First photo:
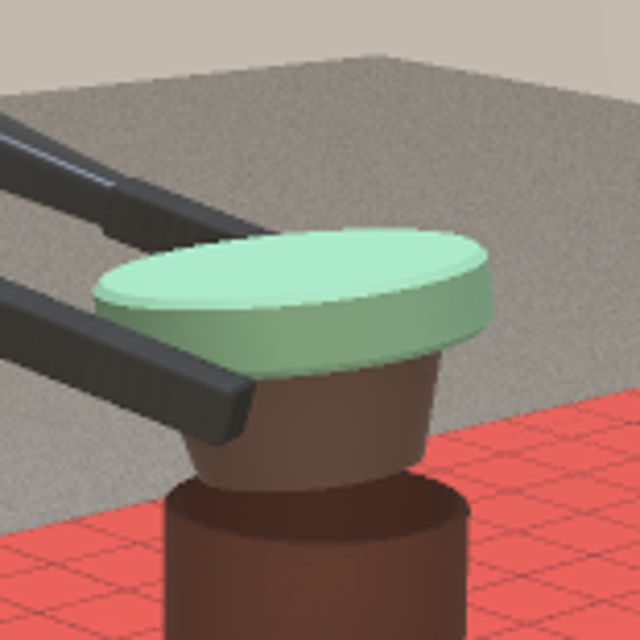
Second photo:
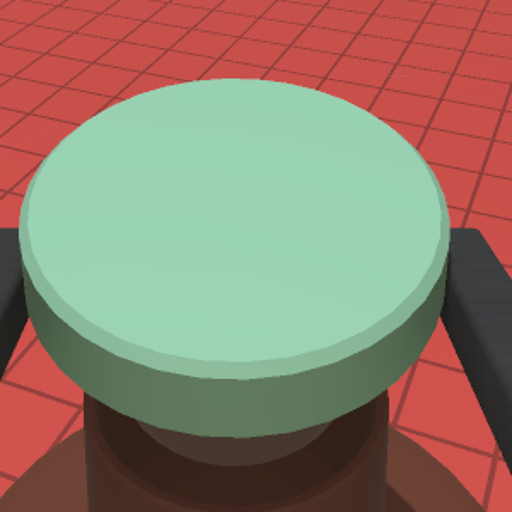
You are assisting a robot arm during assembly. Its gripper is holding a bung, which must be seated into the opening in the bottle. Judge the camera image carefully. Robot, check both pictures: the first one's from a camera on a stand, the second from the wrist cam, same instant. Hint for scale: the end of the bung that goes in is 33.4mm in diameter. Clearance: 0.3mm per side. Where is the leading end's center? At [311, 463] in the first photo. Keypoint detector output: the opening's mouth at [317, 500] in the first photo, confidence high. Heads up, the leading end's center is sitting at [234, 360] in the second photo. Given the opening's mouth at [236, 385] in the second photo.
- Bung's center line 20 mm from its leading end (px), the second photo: [234, 226]
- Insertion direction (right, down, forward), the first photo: [-0.05, 0.95, 0.31]
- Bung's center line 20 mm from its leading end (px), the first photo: [294, 299]
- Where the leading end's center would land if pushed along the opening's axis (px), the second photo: [234, 391]

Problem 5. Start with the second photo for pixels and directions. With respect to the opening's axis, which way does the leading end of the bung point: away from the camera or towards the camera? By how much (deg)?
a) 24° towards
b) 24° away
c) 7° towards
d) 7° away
d

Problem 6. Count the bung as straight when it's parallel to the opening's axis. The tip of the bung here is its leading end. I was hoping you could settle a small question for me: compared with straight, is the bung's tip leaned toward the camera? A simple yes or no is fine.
No
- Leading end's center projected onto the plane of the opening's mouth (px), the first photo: [310, 498]
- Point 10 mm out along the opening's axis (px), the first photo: [319, 419]

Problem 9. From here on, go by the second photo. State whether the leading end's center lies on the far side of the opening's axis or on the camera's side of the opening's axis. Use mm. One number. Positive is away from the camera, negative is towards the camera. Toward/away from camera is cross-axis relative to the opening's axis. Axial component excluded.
-1

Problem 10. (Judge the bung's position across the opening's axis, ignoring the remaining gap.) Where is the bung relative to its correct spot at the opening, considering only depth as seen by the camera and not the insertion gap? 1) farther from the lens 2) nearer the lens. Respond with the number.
2

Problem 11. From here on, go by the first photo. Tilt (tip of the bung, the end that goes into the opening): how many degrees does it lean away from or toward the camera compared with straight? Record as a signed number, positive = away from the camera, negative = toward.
-3°

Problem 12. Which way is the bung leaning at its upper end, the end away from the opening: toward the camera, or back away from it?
Back away from it
